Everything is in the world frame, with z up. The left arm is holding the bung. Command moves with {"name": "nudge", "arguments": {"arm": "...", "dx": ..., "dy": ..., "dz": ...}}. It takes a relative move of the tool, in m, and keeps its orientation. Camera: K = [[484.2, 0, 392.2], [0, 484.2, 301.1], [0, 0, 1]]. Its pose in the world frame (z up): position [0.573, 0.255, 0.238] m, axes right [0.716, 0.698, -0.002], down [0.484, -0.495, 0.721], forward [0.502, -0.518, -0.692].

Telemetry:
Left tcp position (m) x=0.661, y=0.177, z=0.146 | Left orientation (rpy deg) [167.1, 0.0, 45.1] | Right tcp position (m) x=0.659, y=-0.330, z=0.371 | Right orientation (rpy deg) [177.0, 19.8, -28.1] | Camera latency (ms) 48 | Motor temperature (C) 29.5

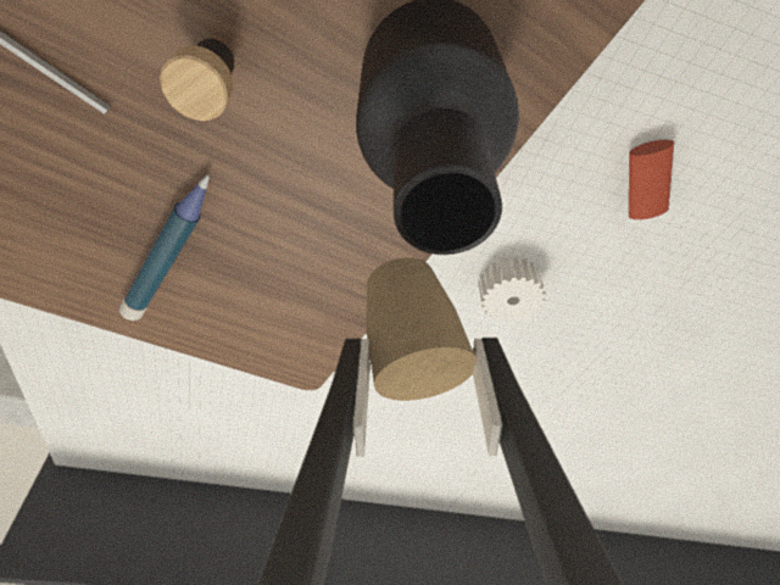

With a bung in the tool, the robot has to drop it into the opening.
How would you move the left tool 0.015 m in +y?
{"name": "nudge", "arguments": {"arm": "left", "dx": 0.000, "dy": 0.015, "dz": 0.000}}

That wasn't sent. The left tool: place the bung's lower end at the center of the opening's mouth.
{"name": "nudge", "arguments": {"arm": "left", "dx": -0.005, "dy": 0.026, "dz": -0.007}}
